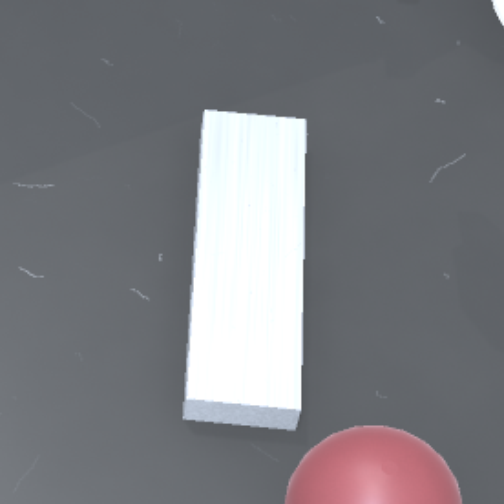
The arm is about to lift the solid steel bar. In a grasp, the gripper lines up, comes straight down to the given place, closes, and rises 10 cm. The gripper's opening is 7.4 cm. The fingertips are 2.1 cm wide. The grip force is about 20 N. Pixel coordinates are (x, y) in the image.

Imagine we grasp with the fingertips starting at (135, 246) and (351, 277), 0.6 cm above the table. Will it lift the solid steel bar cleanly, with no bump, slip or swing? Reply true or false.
true
